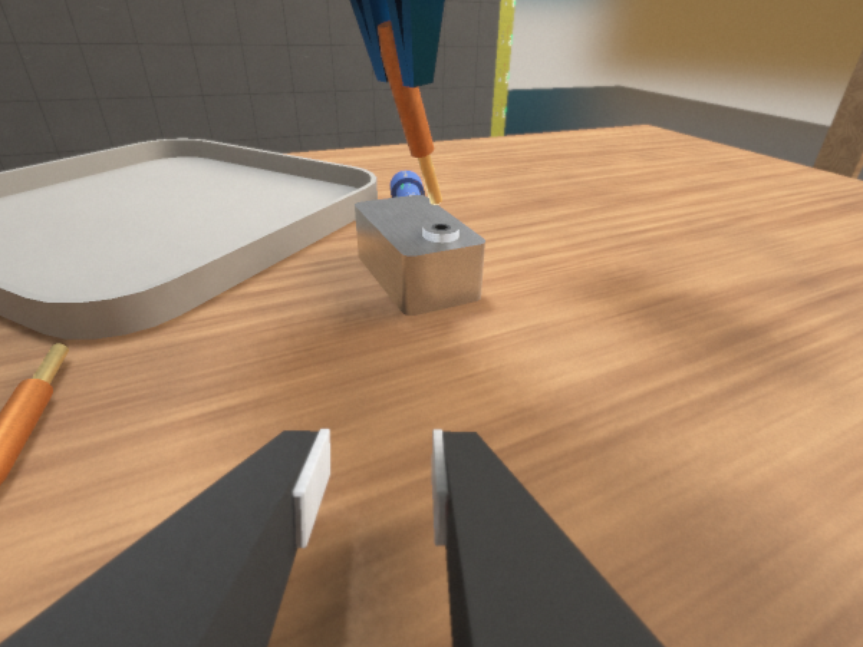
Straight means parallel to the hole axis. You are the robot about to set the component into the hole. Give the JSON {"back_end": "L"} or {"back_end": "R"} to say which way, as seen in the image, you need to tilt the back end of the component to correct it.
{"back_end": "R"}
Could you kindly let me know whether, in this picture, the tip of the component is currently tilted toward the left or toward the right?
The tip is tilted toward the right.
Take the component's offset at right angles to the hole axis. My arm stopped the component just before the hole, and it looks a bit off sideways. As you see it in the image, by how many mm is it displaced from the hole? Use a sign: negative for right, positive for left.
+1.6 mm
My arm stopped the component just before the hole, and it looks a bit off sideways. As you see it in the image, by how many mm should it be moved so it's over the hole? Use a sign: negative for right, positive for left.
-1.6 mm
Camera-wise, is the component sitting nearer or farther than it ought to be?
nearer
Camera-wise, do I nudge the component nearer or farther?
farther
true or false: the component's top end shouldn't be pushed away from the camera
false
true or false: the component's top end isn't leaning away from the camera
true
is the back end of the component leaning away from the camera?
no
